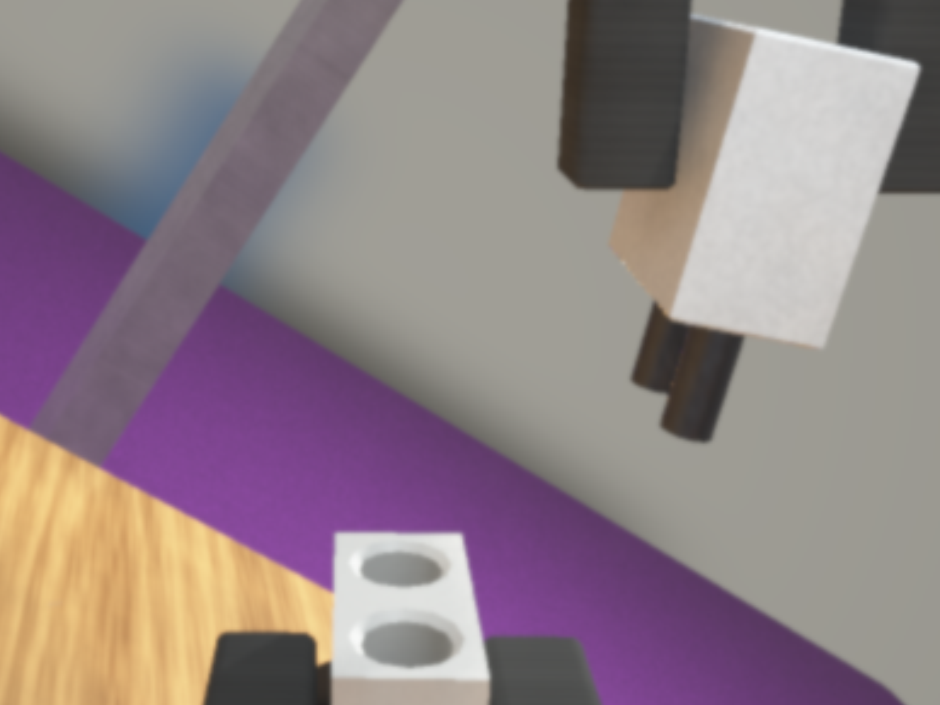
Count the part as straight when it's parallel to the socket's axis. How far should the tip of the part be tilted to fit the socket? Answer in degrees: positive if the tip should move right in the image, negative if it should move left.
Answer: +11.0°

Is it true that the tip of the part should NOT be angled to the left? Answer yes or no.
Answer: yes

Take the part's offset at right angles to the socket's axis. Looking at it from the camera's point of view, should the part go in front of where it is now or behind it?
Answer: front

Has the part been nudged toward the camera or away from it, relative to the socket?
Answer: Away from it

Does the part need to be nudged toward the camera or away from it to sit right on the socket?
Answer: Toward it

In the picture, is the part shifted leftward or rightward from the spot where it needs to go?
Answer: It's shifted rightward.
